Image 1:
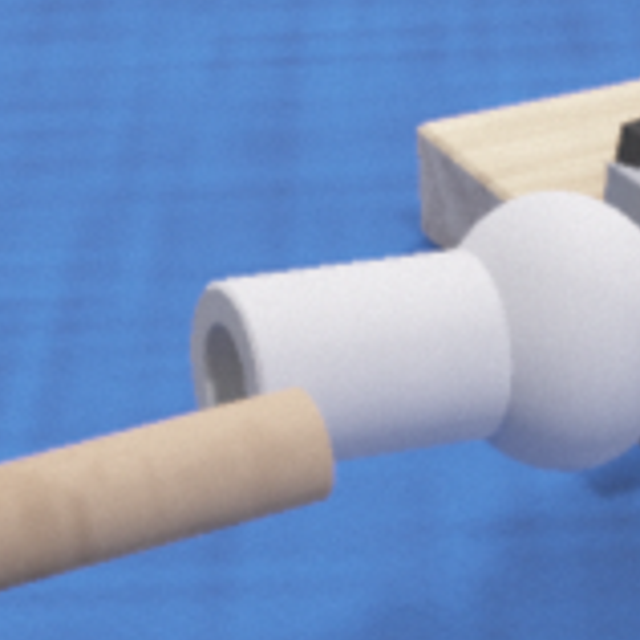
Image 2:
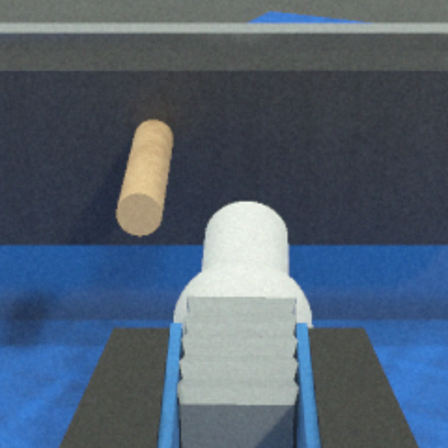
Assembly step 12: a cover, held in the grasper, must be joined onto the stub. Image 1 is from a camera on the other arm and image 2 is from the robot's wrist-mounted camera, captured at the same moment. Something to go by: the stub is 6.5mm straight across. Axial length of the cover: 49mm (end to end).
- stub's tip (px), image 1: [309, 443]
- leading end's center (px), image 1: [224, 380]
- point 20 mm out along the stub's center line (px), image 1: [622, 358]
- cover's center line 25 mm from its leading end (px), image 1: [588, 327]
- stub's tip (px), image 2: [139, 214]
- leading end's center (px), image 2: [246, 237]
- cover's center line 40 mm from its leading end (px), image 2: [239, 410]
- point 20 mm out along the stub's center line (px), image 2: [127, 275]
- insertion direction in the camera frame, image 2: [0.00, -0.52, 0.85]
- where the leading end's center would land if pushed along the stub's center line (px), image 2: [246, 234]
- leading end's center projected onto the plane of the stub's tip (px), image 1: [205, 385]
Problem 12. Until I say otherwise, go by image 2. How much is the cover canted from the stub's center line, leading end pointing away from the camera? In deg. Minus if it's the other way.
-6
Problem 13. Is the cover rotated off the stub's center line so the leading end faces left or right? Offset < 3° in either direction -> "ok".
ok
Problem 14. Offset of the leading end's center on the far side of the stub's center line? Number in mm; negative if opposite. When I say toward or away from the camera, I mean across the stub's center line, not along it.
1.4
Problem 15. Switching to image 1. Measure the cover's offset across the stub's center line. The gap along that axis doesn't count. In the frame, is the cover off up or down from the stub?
up
